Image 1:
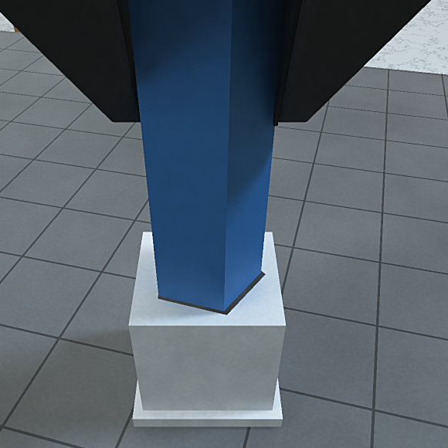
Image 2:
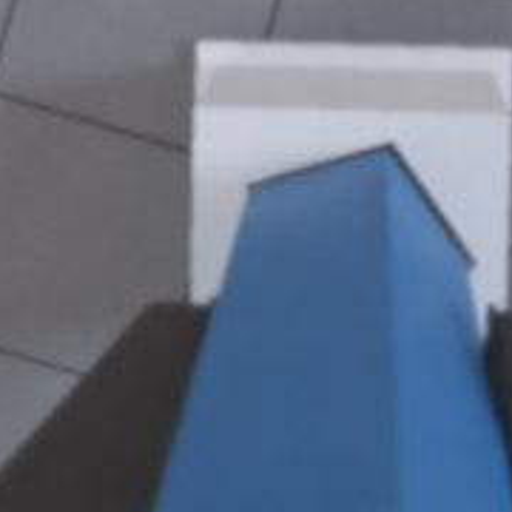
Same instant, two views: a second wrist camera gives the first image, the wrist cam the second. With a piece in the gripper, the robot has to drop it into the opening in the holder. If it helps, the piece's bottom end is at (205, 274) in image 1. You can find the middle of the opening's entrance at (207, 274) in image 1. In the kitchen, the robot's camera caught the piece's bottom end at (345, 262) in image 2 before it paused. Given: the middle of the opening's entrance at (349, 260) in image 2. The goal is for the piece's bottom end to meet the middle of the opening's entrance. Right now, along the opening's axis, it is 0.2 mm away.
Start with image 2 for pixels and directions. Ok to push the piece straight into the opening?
Yes. It's lined up and straight, so guide it straight in.
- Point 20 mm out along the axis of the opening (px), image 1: (207, 187)
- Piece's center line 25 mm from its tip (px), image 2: (341, 338)
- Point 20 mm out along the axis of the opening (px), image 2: (347, 318)
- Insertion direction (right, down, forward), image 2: [-0.02, -0.11, 0.99]
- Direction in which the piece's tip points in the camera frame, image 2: [-0.01, -0.11, 0.99]
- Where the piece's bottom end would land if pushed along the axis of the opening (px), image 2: (345, 261)
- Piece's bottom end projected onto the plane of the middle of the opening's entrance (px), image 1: (205, 274)
